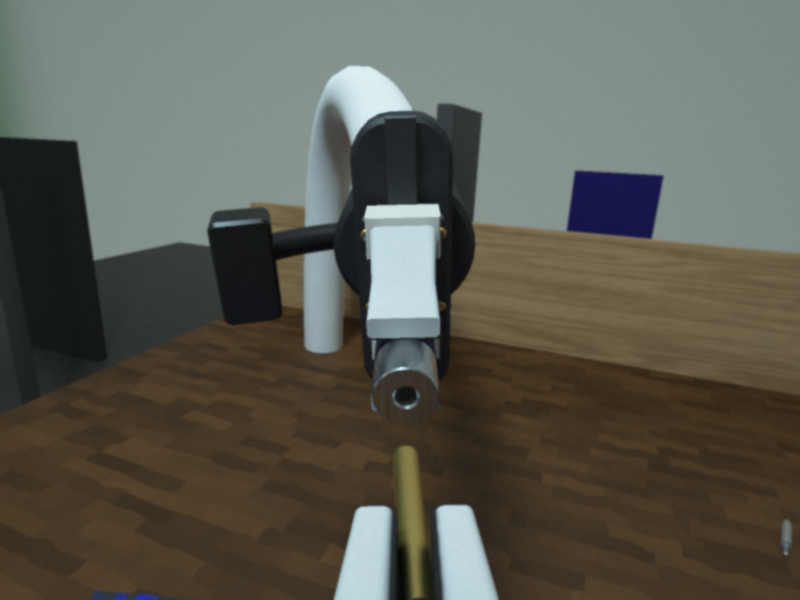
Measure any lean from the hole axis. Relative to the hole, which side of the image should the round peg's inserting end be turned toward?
Right
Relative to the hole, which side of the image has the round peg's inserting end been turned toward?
Left
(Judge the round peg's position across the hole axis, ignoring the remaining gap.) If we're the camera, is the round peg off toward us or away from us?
toward us
